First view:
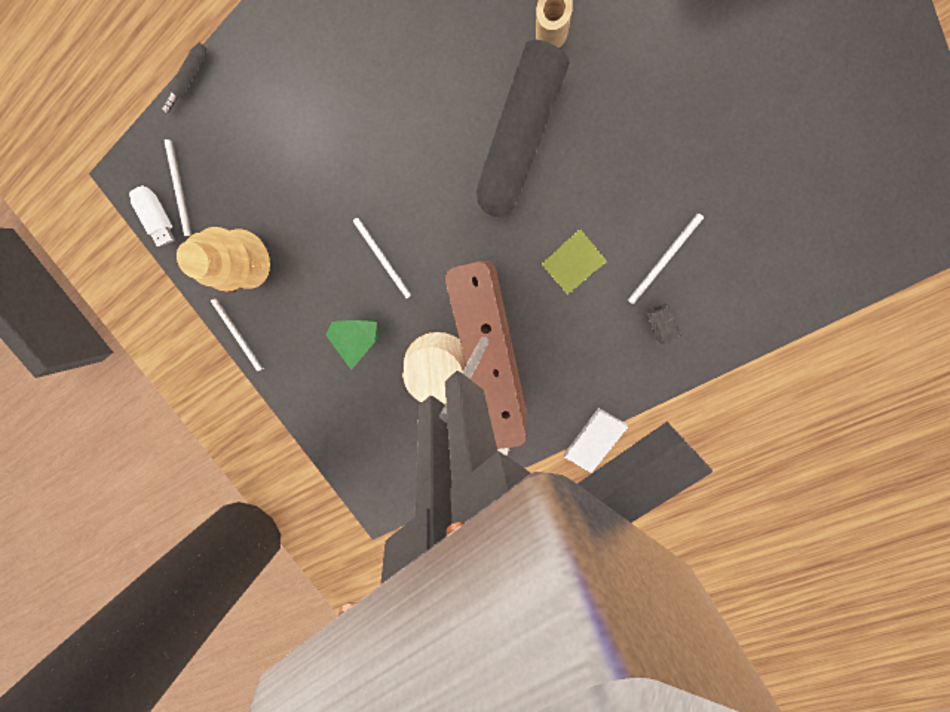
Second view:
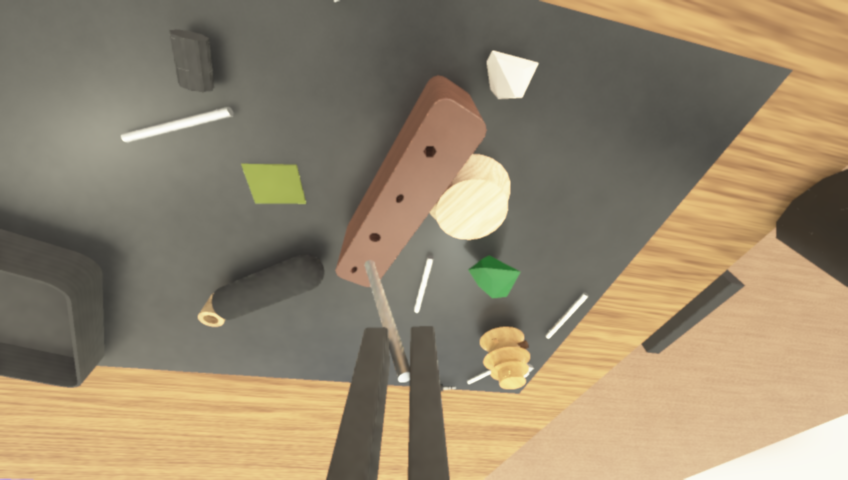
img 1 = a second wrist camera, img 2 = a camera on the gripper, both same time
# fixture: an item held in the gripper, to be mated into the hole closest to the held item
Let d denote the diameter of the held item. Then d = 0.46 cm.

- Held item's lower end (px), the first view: (484,340)
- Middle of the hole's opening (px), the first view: (485,328)
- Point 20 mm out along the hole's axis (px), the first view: (481,336)
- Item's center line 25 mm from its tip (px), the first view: (471,366)
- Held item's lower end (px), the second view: (369,264)
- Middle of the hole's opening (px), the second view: (374,237)
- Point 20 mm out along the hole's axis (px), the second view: (371,263)
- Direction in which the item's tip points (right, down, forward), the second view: [-0.32, -0.51, 0.80]
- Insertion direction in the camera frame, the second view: [-0.03, -0.63, 0.77]
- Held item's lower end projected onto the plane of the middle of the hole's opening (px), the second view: (374,233)
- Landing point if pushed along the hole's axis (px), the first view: (489,331)
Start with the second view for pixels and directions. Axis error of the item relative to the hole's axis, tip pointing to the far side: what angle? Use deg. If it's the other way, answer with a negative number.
+9.9
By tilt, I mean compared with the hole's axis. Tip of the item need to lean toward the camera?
Yes
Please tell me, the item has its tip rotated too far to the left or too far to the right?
Too far to the left.
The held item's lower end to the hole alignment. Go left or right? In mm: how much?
1 mm right
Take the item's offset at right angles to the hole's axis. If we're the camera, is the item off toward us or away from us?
toward us
